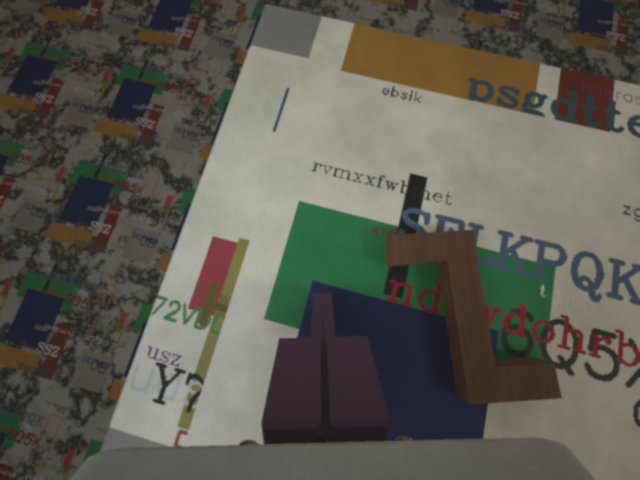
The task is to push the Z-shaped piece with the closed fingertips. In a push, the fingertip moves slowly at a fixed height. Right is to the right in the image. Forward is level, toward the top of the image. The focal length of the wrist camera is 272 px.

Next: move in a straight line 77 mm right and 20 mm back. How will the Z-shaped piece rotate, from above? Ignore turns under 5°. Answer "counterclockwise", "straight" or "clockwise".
counterclockwise
